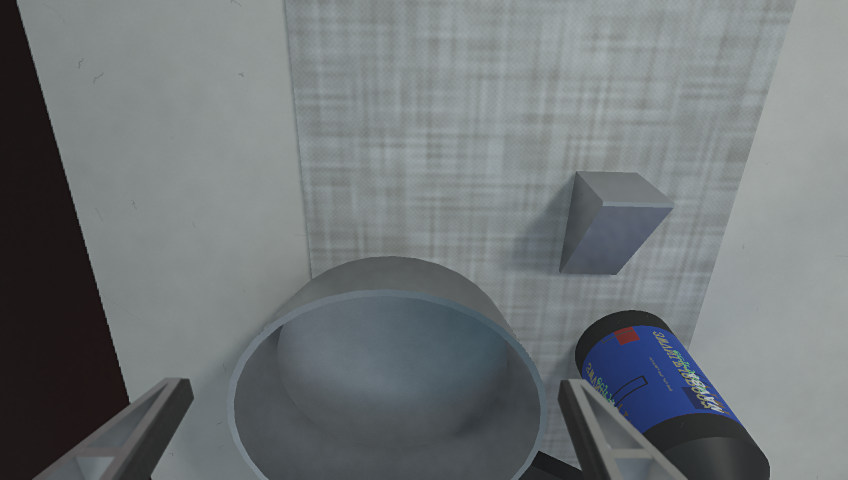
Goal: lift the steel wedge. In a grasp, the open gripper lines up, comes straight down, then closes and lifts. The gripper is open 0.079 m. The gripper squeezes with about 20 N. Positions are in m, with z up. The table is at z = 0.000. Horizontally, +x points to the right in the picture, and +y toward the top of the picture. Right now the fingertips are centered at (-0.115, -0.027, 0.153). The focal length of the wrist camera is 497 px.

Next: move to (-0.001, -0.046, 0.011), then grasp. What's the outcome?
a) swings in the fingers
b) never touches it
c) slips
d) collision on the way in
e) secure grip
e

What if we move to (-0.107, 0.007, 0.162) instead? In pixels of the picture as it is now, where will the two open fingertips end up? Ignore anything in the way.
(173, 268) and (641, 271)
